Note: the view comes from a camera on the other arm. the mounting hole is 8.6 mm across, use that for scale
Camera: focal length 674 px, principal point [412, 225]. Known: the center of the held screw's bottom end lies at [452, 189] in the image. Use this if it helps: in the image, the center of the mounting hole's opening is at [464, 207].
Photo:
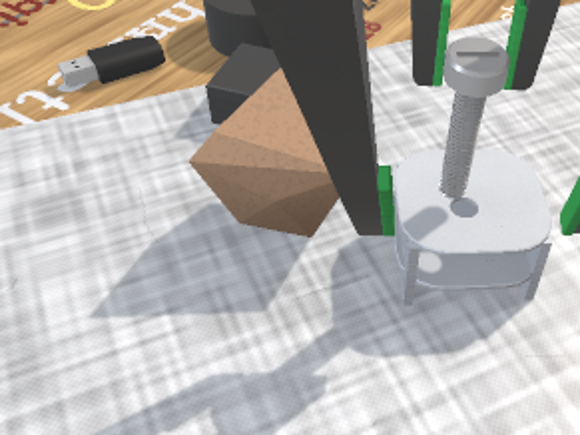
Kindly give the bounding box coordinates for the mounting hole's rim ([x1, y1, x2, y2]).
[449, 197, 478, 217]

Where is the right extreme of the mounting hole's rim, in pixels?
[478, 209]

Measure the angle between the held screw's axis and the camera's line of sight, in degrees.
43

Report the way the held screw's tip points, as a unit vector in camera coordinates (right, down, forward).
[-0.08, 0.63, 0.78]

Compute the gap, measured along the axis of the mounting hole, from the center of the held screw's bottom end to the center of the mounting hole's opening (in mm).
6.8

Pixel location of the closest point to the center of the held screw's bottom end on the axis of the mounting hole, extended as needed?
[467, 190]

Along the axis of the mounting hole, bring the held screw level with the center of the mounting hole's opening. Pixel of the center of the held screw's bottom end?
[449, 206]

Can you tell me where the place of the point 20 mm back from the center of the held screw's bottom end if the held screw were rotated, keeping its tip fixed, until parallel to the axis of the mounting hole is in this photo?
[461, 135]

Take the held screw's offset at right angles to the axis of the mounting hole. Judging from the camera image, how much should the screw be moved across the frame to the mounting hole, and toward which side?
4.3 mm toward the right

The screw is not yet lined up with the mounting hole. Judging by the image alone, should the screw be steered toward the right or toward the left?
Toward the right

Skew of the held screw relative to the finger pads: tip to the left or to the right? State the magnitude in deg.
0°

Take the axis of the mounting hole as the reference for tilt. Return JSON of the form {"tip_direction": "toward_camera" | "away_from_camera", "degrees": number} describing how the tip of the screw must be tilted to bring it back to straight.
{"tip_direction": "toward_camera", "degrees": 4}

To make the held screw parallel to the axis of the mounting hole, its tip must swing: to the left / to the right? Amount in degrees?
1° right
